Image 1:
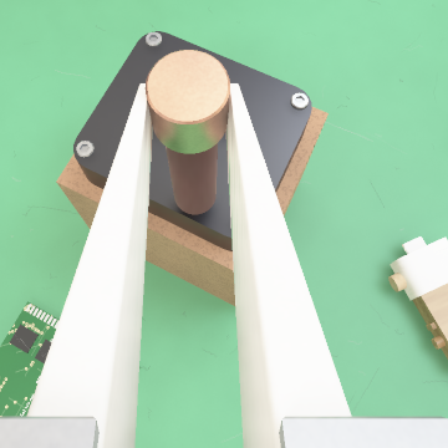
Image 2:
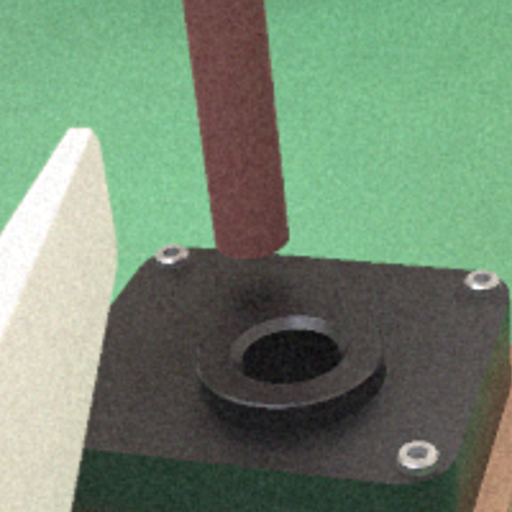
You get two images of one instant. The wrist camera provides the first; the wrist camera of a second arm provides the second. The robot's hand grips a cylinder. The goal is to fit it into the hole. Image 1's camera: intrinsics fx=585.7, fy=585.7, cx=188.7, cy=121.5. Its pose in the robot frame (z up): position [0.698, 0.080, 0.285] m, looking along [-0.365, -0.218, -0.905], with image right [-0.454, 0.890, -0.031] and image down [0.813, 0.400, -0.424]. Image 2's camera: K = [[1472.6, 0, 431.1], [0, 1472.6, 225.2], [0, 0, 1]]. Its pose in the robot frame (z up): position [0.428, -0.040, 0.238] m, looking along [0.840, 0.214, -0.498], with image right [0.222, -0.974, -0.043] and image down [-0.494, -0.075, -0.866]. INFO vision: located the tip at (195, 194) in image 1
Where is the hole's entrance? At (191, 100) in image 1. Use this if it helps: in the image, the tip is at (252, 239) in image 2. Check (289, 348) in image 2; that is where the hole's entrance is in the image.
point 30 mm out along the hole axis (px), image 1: (189, 56)
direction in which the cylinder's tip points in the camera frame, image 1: [0.03, 0.42, 0.91]
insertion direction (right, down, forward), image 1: [0.03, 0.42, 0.91]
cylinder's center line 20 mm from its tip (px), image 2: (240, 142)
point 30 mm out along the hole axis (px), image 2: (272, 188)
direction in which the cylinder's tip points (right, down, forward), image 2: [0.04, 0.87, 0.50]
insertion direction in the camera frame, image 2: [0.04, 0.87, 0.50]
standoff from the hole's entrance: 2 mm
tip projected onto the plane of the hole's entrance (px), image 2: (253, 246)
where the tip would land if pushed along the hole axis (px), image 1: (195, 195)
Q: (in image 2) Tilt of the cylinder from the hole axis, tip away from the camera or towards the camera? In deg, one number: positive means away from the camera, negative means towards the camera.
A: 0
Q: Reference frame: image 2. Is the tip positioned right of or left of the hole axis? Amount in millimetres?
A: left, 4 mm
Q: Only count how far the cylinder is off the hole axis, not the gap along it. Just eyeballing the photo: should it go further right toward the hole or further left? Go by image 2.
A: It should go further right.
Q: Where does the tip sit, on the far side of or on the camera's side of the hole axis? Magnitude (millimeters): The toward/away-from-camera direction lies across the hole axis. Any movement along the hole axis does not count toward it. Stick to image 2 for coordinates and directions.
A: far side, 35 mm
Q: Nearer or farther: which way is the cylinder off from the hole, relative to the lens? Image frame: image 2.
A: Farther
